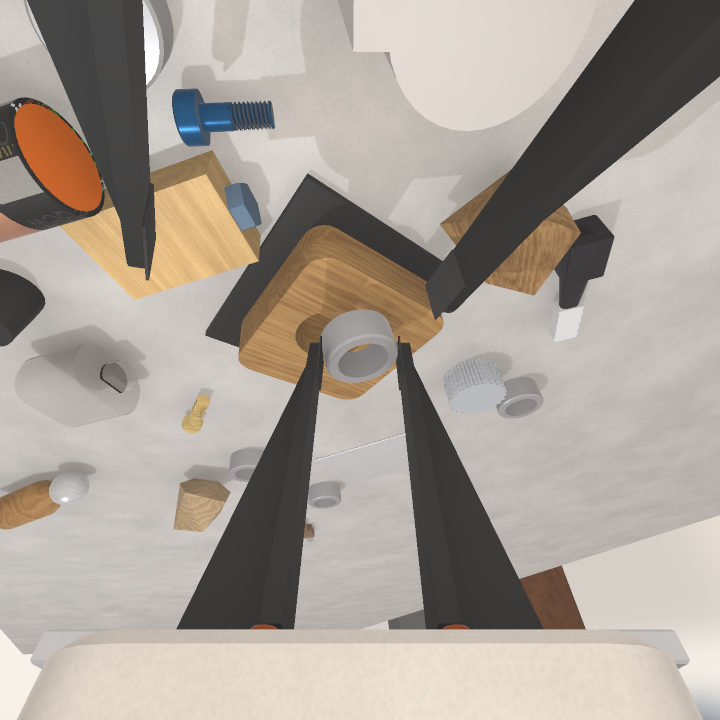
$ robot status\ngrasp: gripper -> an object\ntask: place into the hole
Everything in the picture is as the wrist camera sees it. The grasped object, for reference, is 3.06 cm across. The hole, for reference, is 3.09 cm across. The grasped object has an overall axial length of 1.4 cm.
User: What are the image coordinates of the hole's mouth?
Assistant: (329, 336)

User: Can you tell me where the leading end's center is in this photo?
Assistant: (355, 335)

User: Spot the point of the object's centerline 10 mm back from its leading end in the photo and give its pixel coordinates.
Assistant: (360, 353)

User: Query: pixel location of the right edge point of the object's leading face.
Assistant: (389, 328)

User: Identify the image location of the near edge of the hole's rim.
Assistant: (326, 311)

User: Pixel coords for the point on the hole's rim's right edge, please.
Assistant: (363, 333)

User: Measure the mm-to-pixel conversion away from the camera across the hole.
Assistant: 1.5

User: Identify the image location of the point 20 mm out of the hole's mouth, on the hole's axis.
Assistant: (332, 371)

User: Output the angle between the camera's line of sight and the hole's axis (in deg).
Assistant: 48

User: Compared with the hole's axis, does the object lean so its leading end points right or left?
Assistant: left

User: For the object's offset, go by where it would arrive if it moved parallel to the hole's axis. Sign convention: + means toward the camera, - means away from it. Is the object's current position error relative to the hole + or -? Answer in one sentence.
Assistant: The error is +.

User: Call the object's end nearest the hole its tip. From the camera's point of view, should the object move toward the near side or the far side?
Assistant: Toward the far side.

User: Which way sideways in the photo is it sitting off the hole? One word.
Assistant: right
